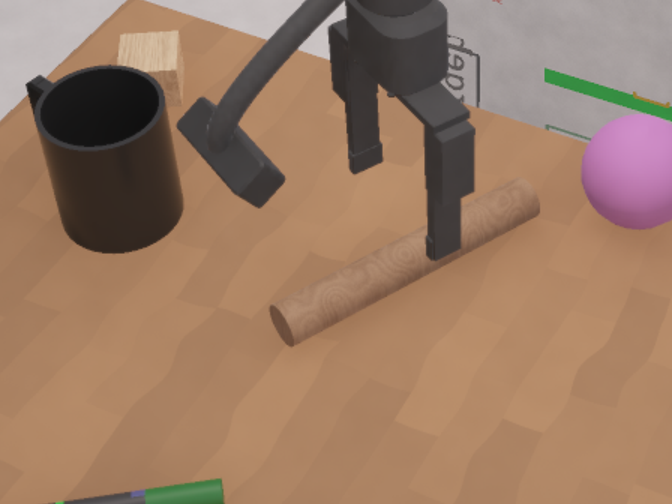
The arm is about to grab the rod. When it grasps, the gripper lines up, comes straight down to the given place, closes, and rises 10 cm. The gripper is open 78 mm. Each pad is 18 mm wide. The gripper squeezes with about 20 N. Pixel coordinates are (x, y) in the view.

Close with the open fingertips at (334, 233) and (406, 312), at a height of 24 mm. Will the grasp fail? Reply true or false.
true
